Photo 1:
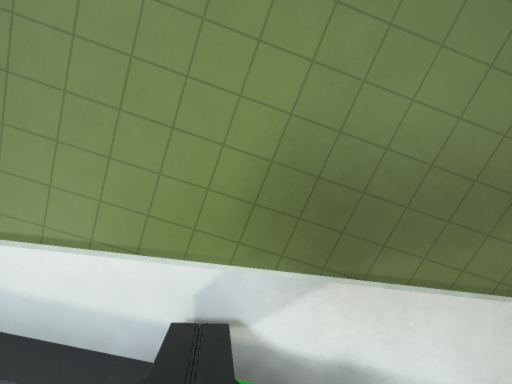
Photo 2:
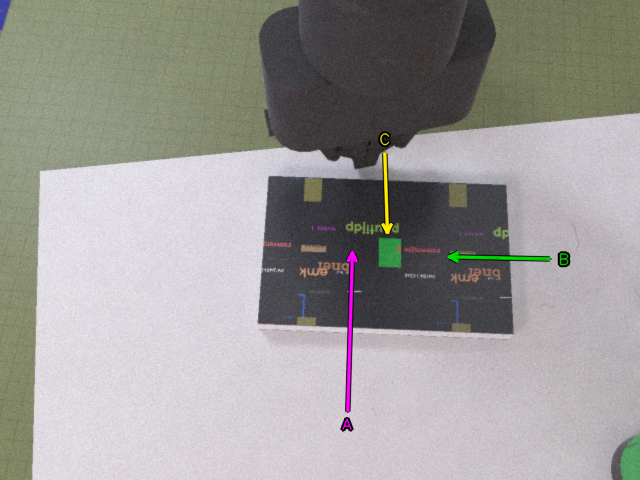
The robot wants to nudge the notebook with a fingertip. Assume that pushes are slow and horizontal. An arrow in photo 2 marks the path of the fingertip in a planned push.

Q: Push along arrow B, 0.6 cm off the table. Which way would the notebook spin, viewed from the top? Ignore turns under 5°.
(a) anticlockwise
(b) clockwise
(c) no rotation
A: c
